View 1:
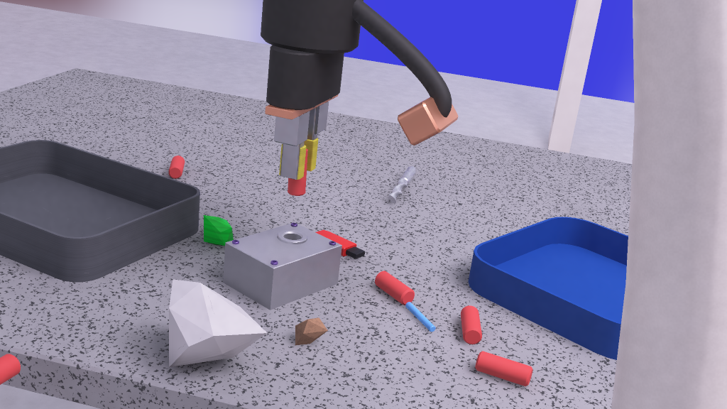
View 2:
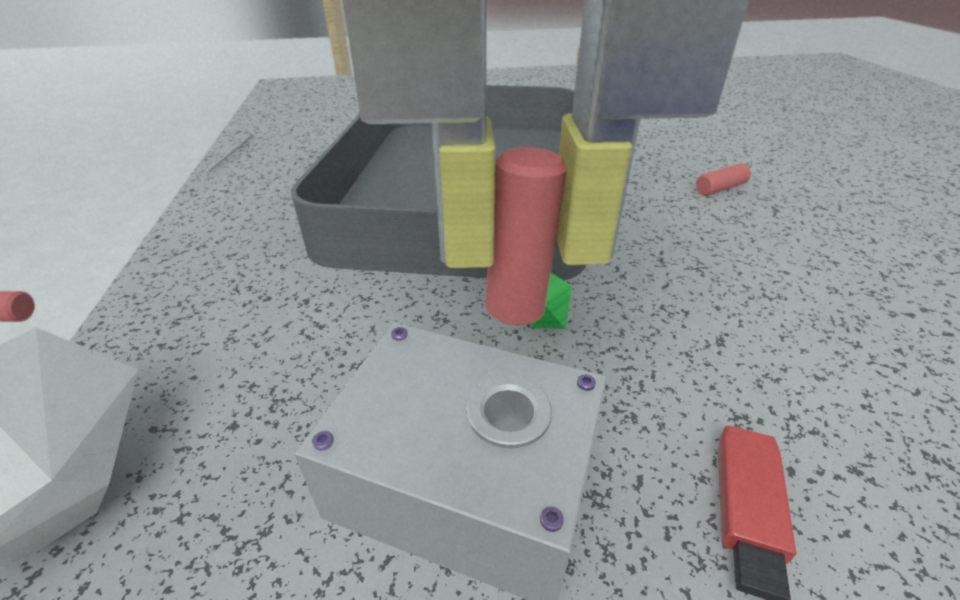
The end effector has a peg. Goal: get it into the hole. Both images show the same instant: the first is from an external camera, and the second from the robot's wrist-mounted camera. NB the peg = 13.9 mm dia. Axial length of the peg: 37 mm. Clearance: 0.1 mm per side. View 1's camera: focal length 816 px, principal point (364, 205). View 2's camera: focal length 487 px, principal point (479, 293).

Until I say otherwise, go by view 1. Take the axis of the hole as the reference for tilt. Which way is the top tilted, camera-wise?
Away from the camera.

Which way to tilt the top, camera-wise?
Toward the camera.
